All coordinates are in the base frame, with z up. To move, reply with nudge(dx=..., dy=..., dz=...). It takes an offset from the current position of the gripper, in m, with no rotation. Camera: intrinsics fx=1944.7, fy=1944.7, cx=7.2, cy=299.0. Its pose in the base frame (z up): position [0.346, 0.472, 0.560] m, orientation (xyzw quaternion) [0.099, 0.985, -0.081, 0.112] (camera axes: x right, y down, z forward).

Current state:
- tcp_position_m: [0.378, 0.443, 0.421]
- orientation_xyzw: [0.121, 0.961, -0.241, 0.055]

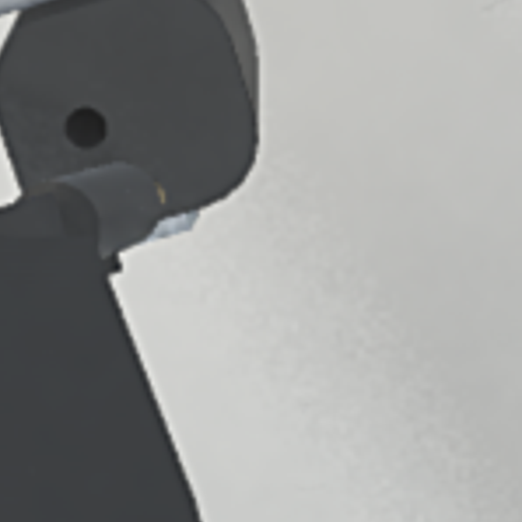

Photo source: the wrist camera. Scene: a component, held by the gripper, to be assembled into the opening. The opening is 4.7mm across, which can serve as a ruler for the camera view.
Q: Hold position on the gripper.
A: nudge(dx=0.000, dy=0.000, dz=0.000)

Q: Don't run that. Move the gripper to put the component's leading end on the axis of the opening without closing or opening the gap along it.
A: nudge(dx=0.006, dy=-0.005, dz=0.003)
